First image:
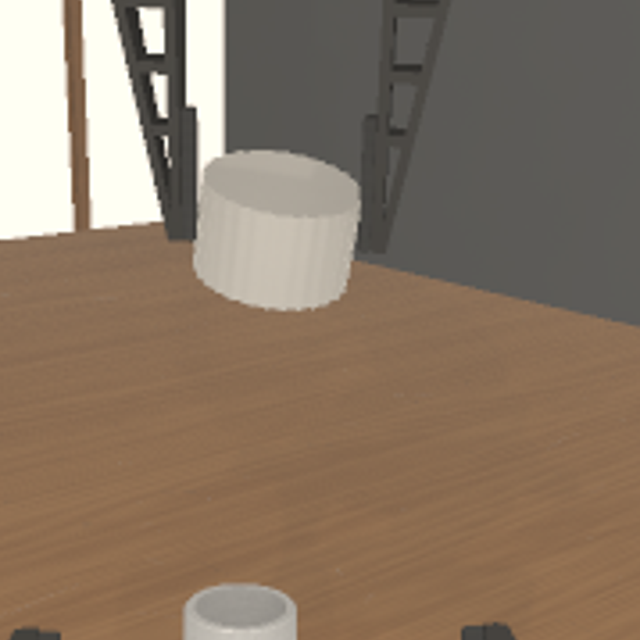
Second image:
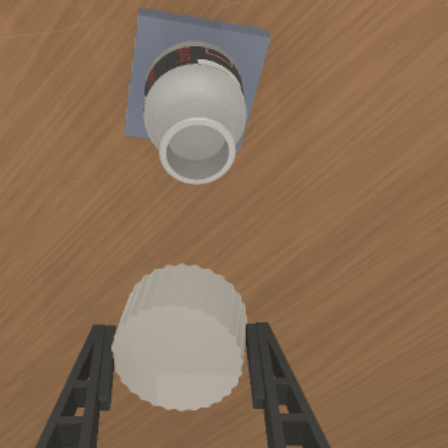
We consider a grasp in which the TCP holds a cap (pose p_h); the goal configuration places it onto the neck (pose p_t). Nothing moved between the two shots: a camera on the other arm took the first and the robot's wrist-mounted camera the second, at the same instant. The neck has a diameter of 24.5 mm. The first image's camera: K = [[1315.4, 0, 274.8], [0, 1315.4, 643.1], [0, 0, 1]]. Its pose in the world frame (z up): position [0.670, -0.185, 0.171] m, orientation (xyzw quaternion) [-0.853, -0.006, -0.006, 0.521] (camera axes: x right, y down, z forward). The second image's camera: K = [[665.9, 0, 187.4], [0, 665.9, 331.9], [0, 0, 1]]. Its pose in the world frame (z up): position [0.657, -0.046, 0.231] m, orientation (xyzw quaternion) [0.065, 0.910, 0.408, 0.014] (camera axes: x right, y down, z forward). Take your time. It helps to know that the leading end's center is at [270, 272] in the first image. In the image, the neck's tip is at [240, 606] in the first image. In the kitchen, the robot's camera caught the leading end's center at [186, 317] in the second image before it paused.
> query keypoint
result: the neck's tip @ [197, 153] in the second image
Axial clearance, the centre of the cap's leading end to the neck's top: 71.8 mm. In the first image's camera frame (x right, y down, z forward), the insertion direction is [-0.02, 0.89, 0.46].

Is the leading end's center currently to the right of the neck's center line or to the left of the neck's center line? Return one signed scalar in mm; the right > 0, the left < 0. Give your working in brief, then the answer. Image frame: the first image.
Leading end at [270, 272], neck at [240, 606]
Gap along the axis ≈ 71.8 mm
Pushed straight on, it lands at [265, 609]
Its miss has a component of 24.3 px to the right
Scale that way ≈ 4.6 px/mm
Offset = 24.3 / 4.6 = 5.3 mm
Final answer: 5.3

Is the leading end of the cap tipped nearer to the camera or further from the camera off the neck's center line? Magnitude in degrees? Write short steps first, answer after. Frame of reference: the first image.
If it were straight, the cap would be seen about 79° from end-on
It's seen about 65° from end-on
Its rear end leans 79 - 65 = 14° nearer to the camera, so its leading end points further from the camera
Final answer: 14 degrees further

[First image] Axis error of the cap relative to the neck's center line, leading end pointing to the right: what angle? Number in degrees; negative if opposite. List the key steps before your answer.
Leading end at [270, 272]
10 mm back along its center line: [277, 223]
If it were straight, that would be at [271, 218]
The difference has a component of 6.3 px to the right
At about 5.32 px/mm, that's 6.3 / 5.32 = 1.2 mm
Its rear end leans asin(1.2 / 10) = 7° that way, so its leading end points to the left
Final answer: -7
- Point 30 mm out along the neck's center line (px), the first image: [241, 475]
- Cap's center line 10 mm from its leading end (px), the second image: [181, 340]
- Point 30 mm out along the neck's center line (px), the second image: [201, 212]
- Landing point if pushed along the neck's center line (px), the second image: [180, 151]

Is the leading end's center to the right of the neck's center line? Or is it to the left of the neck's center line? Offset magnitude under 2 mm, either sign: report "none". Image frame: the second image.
Left

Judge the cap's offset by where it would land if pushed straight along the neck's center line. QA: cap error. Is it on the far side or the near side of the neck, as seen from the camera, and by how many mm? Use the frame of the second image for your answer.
Near side, 0.8 mm
